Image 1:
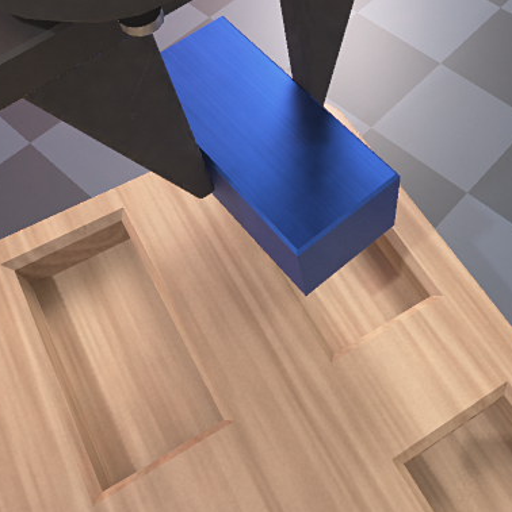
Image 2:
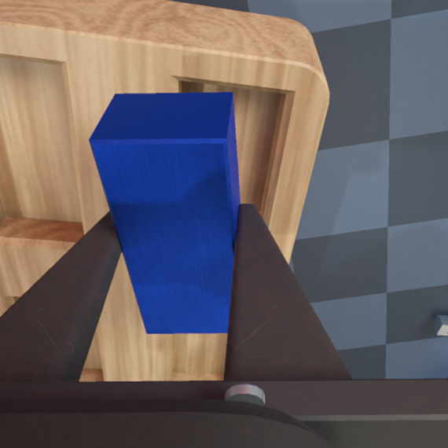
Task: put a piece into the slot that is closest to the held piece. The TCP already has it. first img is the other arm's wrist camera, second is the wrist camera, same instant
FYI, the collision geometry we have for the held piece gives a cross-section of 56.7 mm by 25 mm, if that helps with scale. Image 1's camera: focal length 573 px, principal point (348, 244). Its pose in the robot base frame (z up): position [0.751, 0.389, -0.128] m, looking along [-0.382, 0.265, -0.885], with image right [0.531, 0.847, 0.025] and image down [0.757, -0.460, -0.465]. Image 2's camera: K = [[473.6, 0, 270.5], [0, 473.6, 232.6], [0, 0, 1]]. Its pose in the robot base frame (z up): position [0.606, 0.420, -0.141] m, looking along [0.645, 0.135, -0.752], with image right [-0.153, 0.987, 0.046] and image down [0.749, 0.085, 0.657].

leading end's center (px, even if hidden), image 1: (269, 177)
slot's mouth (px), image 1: (320, 227)
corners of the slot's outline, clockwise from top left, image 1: (219, 169), (308, 127), (431, 293), (334, 351)
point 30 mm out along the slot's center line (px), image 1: (317, 158)
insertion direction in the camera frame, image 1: [-0.03, 0.46, 0.89]
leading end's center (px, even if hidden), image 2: (190, 198)
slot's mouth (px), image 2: (222, 185)
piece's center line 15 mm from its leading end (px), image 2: (182, 237)
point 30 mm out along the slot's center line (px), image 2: (219, 256)
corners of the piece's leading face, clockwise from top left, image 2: (119, 95), (230, 93), (243, 274), (161, 275)
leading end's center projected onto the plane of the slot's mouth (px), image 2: (196, 158)
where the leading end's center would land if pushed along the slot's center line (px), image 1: (276, 218)
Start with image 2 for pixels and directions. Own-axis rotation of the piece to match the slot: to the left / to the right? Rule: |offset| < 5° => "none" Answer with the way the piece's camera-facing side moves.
right
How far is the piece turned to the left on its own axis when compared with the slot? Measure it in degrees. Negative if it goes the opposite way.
9
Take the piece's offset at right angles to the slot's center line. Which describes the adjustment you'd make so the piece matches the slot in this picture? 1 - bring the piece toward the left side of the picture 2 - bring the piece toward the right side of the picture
2
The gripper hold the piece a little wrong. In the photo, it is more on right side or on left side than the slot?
Left side
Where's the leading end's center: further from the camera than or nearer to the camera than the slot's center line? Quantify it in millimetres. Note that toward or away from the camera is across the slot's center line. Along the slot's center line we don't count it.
8.3 mm nearer
